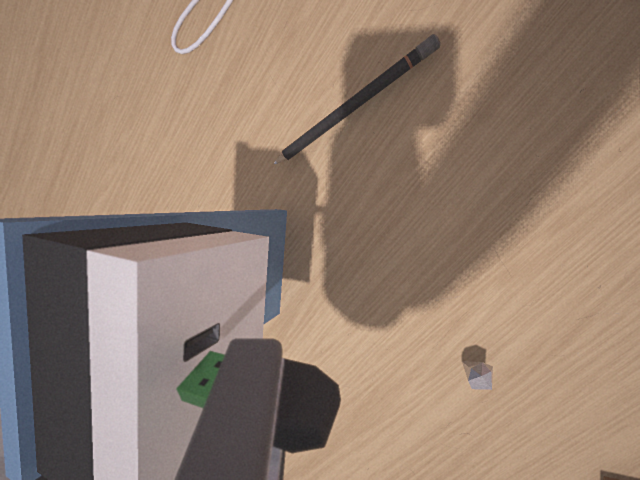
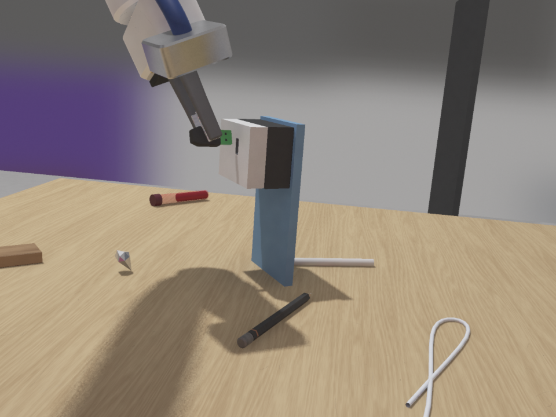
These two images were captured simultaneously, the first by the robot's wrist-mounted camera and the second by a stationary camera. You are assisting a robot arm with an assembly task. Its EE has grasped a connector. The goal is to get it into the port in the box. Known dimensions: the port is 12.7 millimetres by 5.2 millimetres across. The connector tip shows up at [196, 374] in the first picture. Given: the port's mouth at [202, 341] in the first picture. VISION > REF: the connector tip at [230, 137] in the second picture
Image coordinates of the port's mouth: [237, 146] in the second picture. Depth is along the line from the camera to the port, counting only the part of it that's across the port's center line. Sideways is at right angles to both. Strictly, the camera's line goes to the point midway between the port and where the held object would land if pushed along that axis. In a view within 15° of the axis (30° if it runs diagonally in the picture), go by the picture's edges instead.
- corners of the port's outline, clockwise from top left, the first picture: [184, 342], [219, 323], [218, 340], [184, 361]
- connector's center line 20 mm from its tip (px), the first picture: [263, 394]
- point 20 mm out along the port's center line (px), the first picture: [266, 361]
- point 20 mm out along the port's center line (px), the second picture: [214, 146]
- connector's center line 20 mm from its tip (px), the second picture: [209, 136]
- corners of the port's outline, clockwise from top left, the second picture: [236, 138], [238, 139], [237, 154], [235, 153]
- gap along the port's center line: 4.2 mm
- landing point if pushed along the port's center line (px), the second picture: [235, 137]
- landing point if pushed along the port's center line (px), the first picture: [183, 369]
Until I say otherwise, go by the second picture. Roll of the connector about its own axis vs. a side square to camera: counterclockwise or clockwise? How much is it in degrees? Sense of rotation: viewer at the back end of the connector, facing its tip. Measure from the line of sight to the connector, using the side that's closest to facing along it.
Unclear from this view: somewhere between 10° counterclockwise and 43° counterclockwise. A closer look or another angle would help.
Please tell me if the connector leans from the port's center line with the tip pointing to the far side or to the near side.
far side
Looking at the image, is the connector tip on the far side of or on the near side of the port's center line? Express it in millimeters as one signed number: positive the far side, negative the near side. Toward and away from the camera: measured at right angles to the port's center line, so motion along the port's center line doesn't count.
3.8
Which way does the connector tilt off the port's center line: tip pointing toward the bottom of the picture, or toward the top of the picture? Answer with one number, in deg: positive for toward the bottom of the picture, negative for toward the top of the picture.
1
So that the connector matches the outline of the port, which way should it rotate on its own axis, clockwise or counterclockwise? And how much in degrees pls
20° clockwise
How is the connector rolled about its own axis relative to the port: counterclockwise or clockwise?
counterclockwise
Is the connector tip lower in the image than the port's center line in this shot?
no
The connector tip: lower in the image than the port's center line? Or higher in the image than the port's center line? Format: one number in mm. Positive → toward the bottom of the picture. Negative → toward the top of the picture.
-7.2
